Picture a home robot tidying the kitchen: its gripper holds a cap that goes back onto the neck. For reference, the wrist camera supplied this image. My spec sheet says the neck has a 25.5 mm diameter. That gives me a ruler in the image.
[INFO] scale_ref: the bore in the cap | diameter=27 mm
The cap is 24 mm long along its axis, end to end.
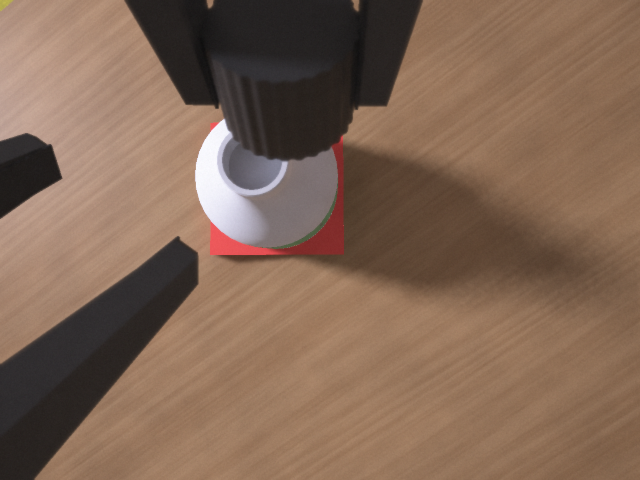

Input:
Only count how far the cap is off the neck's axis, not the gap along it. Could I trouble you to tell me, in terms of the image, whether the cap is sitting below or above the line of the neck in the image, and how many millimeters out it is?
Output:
Above, 2.1 mm

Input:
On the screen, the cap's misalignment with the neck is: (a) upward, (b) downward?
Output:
(a) upward

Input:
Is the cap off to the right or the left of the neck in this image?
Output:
The right

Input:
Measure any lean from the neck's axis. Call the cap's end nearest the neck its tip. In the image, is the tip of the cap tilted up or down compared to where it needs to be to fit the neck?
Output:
down

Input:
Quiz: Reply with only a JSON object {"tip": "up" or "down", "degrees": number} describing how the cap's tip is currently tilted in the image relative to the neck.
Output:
{"tip": "down", "degrees": 25}

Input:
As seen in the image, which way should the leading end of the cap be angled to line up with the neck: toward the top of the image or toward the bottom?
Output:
top
